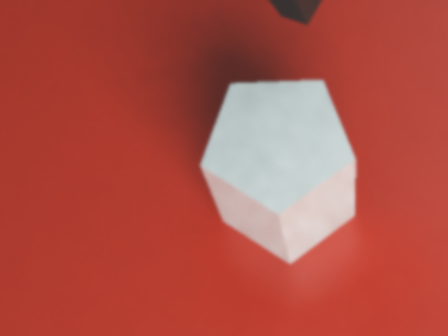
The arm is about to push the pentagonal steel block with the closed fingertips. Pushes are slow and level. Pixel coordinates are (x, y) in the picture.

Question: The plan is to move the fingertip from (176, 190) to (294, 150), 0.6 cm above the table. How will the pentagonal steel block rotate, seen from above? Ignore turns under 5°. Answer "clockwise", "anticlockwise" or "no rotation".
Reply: clockwise
